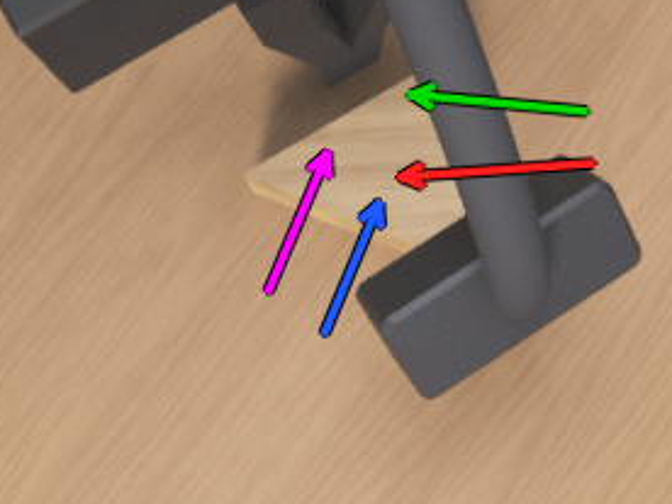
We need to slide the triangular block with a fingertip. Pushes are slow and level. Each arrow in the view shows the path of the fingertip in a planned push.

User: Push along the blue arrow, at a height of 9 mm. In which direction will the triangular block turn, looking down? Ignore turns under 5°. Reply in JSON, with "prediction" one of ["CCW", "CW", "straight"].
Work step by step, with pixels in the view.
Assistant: The push goes from (324, 332) to (378, 203).
In the view, it goes mostly up.
The center of mass is at (390, 173).
The push's line passes through the center of mass.
Pushing up, through the center of mass, slides it with almost no turn.
Answer: {"prediction": "straight"}
